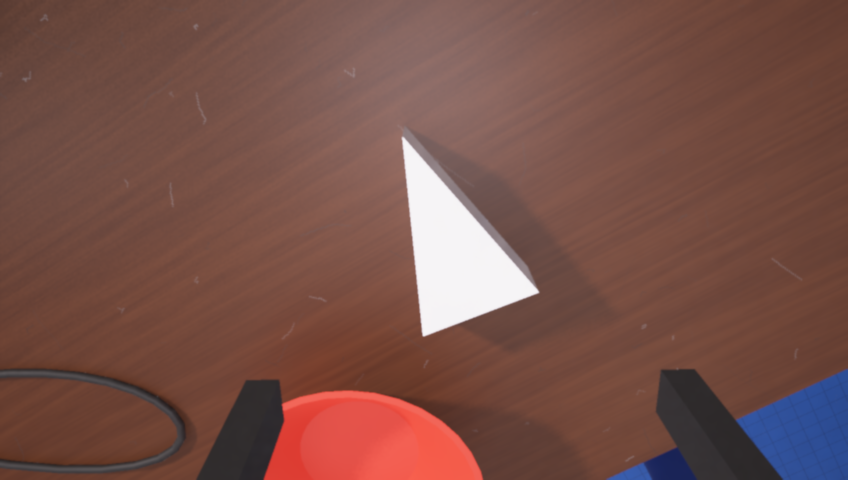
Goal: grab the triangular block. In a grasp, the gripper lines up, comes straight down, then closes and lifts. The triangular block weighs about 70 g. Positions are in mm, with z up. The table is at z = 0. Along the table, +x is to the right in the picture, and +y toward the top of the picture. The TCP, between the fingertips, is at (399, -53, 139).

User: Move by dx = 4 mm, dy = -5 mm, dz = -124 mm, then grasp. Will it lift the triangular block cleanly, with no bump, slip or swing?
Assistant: Yes

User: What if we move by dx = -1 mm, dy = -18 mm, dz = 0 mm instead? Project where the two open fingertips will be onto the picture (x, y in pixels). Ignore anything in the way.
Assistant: (286, 450) and (645, 441)

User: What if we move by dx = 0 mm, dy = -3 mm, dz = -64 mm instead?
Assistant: (322, 301) and (590, 294)

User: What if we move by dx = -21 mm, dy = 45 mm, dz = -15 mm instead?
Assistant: (202, 216) and (575, 206)
